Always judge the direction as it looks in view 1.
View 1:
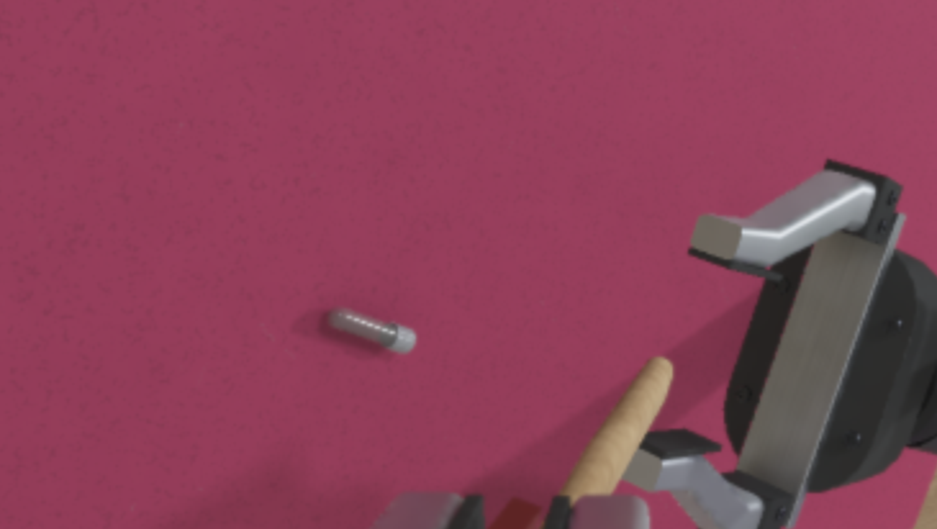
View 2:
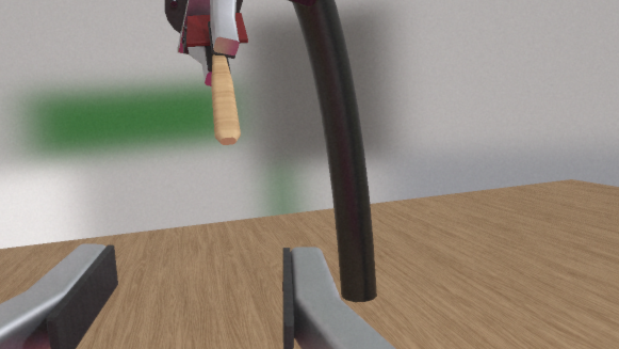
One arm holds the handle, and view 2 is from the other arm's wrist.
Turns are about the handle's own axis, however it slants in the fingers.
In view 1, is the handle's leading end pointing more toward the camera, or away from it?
Away

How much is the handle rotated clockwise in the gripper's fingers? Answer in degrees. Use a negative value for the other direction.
18

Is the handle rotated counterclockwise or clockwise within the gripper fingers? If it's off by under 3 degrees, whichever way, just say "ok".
Clockwise
